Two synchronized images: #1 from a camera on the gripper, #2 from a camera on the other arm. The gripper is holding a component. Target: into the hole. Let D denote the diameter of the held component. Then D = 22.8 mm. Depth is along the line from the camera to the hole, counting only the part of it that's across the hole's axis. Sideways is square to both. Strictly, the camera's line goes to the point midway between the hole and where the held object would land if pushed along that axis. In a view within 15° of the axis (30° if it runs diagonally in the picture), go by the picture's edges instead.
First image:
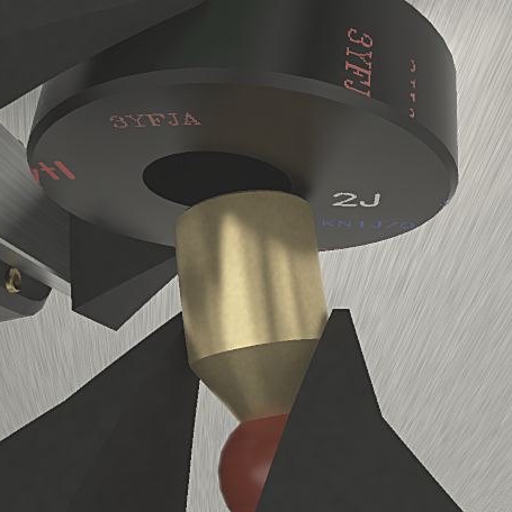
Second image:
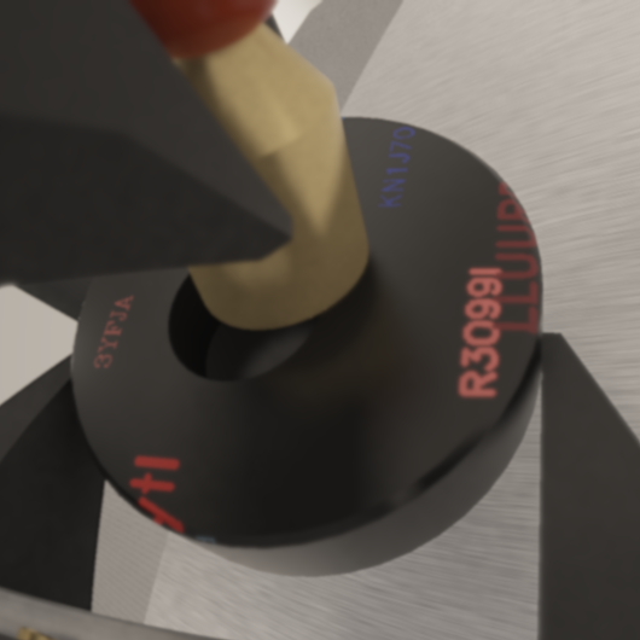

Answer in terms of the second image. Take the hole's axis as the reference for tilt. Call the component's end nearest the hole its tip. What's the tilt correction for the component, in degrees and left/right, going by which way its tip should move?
6.7° right
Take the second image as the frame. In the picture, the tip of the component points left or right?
left
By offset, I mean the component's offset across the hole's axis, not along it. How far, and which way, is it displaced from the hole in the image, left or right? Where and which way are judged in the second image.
7 mm right
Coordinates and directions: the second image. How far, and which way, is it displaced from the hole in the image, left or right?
7 mm right
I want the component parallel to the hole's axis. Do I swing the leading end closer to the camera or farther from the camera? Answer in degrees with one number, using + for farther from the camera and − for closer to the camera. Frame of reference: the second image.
8.5
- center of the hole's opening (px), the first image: [216, 184]
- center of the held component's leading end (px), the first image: [242, 217]
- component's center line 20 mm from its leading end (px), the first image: [258, 338]
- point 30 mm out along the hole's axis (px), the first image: [203, 381]
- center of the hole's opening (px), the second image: [243, 302]
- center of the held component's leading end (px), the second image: [284, 266]
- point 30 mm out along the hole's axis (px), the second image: [143, 140]
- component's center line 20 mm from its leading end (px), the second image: [240, 135]
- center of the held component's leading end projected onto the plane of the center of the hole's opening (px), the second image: [291, 280]
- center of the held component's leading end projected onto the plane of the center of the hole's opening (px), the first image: [244, 199]
